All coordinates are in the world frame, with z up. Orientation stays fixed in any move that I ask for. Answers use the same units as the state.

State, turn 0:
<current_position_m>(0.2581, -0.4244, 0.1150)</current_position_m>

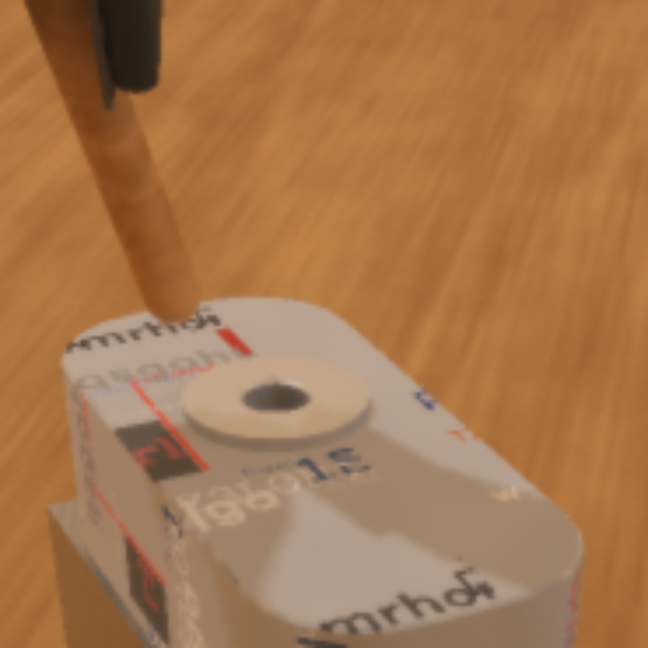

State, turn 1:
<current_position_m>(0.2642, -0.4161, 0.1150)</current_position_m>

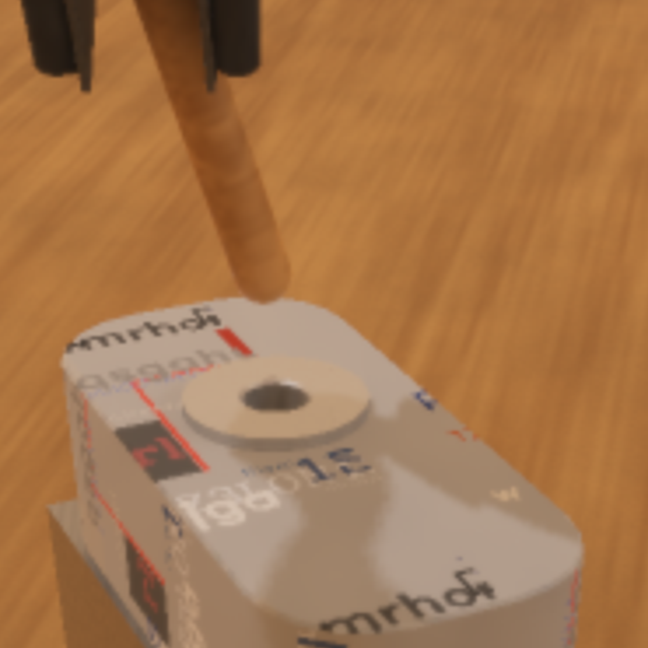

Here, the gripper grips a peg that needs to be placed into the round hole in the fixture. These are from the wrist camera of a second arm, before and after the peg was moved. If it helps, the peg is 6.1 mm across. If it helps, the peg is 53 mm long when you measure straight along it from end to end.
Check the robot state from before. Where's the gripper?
(0.2642, -0.4161, 0.1150)
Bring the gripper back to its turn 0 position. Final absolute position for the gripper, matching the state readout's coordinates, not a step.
(0.2581, -0.4244, 0.1150)
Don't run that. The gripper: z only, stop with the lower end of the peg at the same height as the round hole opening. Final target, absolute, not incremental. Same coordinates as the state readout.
(0.2642, -0.4161, 0.1038)
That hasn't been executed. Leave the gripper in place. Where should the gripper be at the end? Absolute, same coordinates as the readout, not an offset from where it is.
(0.2642, -0.4161, 0.1150)
